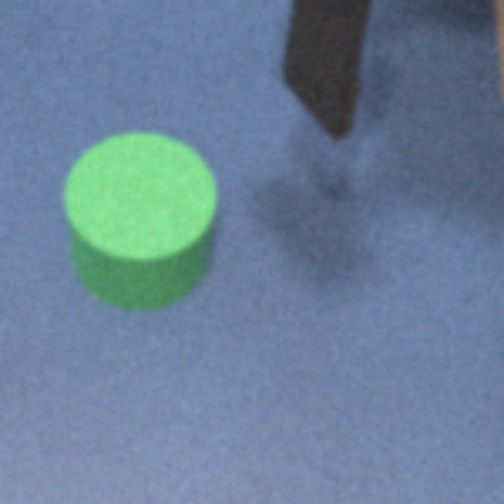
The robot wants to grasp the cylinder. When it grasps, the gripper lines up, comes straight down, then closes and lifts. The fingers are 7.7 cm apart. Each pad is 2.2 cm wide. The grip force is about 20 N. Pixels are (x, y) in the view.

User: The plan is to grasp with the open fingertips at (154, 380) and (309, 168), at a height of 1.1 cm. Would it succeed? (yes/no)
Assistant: no
